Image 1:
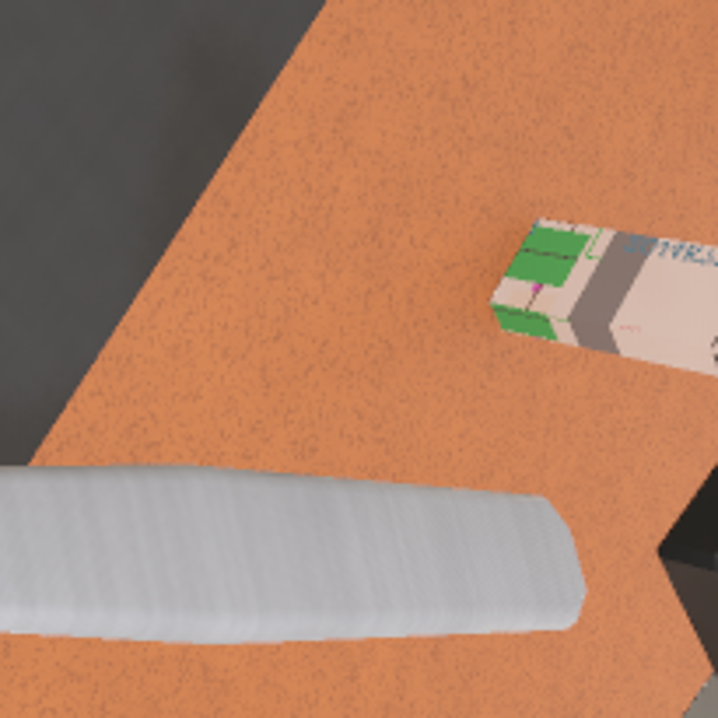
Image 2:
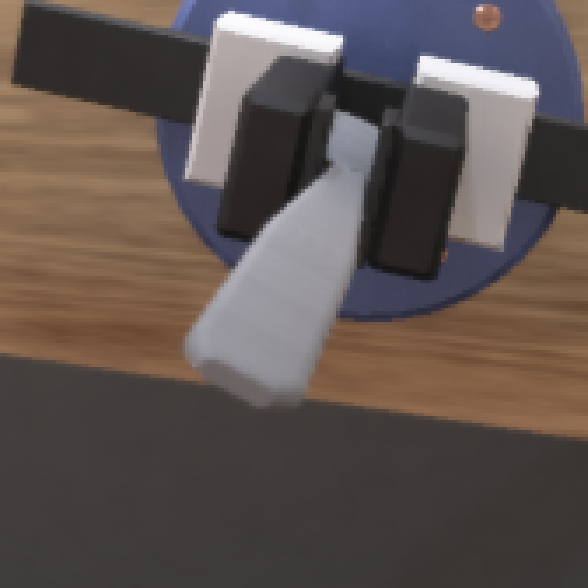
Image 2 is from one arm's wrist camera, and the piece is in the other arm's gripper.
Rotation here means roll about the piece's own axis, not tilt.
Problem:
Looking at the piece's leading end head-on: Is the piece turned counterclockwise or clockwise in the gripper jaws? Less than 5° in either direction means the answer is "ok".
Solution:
Clockwise
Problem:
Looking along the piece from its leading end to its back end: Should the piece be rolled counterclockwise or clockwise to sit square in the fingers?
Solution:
Counterclockwise
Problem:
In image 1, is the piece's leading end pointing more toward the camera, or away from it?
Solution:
Away
